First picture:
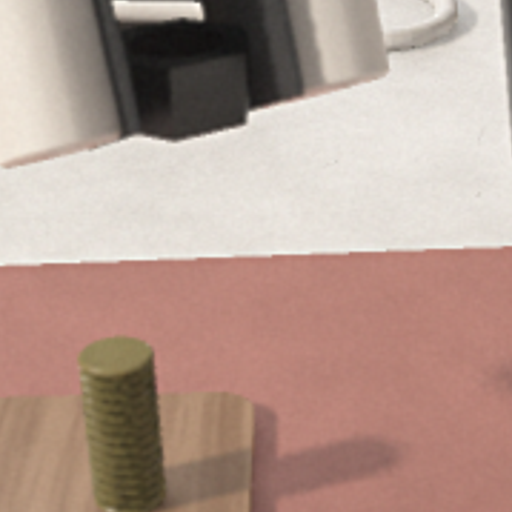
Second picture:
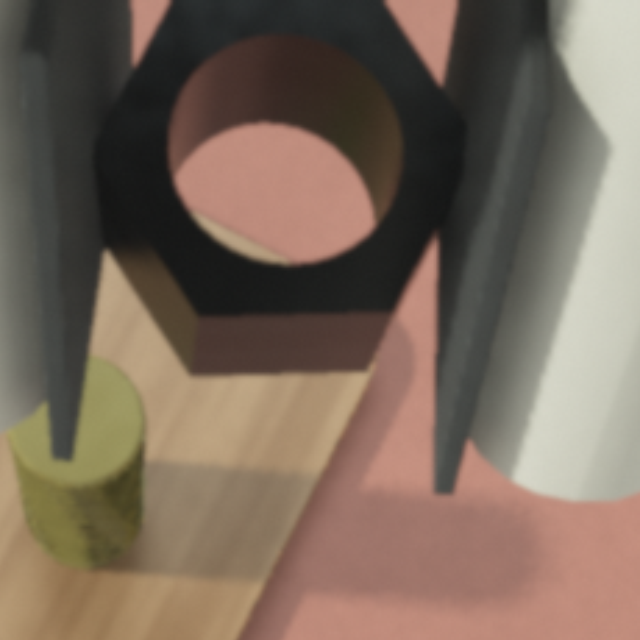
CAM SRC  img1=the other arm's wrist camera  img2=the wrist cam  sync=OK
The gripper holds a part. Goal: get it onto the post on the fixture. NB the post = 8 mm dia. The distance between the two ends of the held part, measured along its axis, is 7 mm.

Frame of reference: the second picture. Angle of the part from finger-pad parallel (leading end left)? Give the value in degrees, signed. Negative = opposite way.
3
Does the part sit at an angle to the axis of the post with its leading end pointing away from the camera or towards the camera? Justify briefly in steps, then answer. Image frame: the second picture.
Leading end at (269, 226)
10 mm back along its center line: (295, 104)
If it were straight, that would be at (293, 94)
The difference has a component of 9.9 px towards the camera
At about 26.63 px/mm, that's 9.9 / 26.63 = 0.4 mm
Its top leans asin(0.4 / 10) = 2° that way, so its leading end points away from the camera
Final answer: Away
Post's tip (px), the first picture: (115, 353)
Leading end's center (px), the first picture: (180, 113)
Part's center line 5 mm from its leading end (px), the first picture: (177, 61)
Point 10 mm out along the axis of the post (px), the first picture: (105, 263)
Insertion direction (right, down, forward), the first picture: [0.09, 0.85, 0.52]
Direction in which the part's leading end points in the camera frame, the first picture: [0.07, 0.83, 0.55]
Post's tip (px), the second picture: (76, 418)
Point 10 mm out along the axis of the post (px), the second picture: (69, 346)
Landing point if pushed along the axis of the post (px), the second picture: (233, 422)
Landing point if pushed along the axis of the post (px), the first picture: (195, 332)
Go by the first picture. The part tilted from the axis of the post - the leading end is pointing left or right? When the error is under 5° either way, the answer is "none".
none
